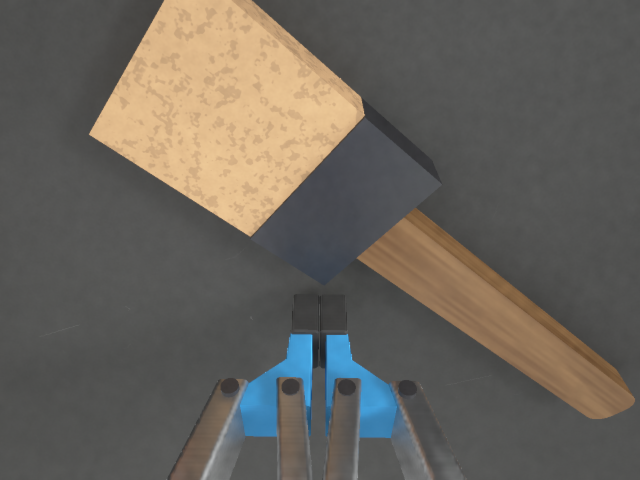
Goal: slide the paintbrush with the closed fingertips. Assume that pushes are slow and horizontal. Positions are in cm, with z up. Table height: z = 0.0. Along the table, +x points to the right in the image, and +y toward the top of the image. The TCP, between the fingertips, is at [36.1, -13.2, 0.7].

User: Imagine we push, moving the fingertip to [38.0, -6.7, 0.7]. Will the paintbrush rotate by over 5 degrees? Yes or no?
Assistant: Yes
